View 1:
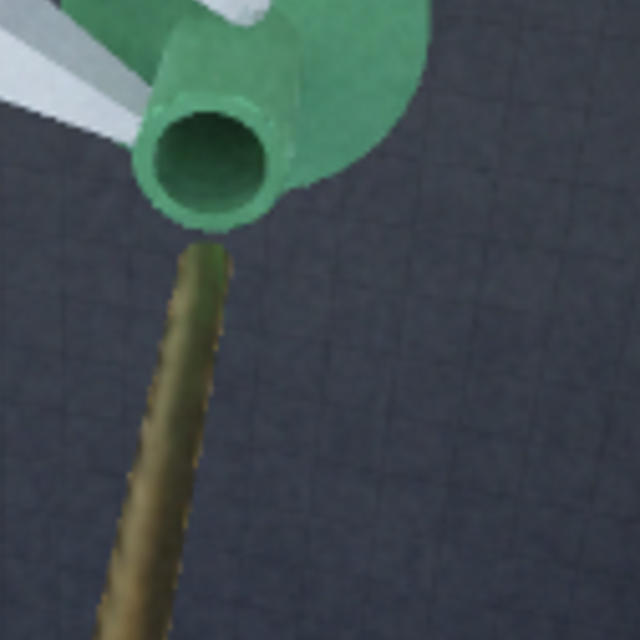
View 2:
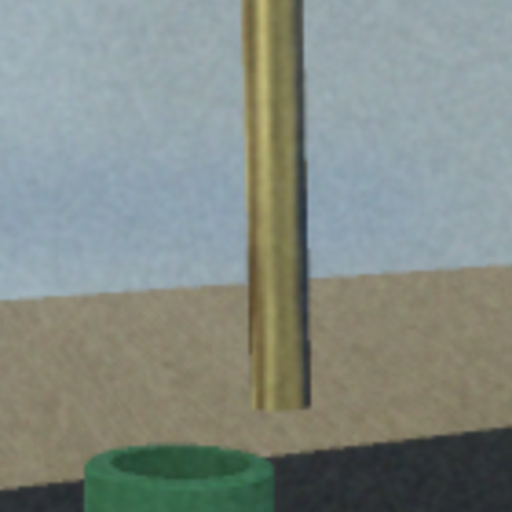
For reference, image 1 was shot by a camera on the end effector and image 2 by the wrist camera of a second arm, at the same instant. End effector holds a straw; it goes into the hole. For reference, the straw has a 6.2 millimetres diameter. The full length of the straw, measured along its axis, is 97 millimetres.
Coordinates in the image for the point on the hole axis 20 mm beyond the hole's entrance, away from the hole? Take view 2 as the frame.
[185, 261]
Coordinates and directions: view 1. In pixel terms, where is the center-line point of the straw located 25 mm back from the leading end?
[183, 372]
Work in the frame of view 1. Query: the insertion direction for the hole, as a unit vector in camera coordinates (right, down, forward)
[0.13, -0.53, 0.84]
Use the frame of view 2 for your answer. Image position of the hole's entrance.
[180, 462]
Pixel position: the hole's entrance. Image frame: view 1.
[209, 164]
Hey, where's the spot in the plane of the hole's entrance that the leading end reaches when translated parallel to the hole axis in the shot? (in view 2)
[279, 457]
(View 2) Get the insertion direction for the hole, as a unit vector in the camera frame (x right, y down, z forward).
[-0.03, 1.00, 0.09]
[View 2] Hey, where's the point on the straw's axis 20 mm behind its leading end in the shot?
[276, 210]
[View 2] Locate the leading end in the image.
[281, 406]
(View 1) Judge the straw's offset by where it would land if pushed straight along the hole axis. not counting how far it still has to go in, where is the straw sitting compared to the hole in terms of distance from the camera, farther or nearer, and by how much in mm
farther, 10.5 mm
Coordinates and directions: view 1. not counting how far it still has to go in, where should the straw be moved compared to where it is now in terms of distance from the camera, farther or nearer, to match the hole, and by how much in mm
nearer, 10.5 mm
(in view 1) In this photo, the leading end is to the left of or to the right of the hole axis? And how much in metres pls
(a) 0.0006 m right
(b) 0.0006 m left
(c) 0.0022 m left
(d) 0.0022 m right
d
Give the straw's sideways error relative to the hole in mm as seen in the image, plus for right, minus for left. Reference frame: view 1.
+2.2 mm
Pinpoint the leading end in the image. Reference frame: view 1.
[205, 263]
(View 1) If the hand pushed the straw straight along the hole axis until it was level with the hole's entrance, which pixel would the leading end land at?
[210, 241]
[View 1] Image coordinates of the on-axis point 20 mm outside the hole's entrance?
[189, 247]
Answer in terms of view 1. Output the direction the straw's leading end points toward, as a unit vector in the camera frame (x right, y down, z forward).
[0.11, -0.48, 0.87]
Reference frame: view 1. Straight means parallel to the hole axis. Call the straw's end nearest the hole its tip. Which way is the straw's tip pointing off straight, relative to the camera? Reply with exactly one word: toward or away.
away
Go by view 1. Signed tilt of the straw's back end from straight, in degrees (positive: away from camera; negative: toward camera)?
-3°
